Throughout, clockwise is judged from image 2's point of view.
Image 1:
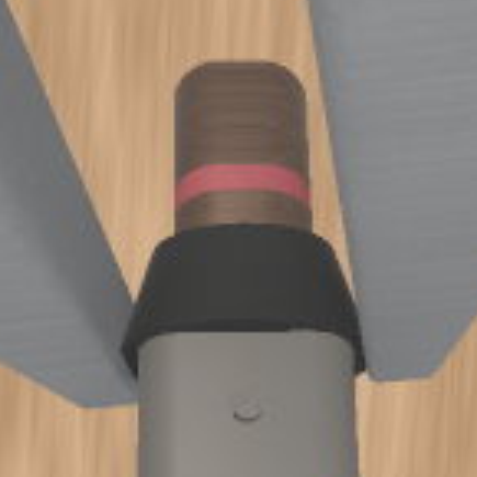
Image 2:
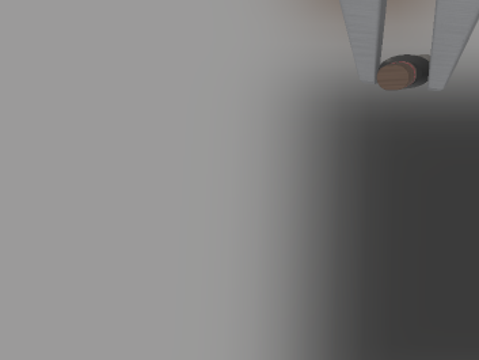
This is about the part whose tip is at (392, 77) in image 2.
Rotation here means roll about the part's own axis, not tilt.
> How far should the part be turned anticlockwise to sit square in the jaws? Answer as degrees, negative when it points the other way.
-9
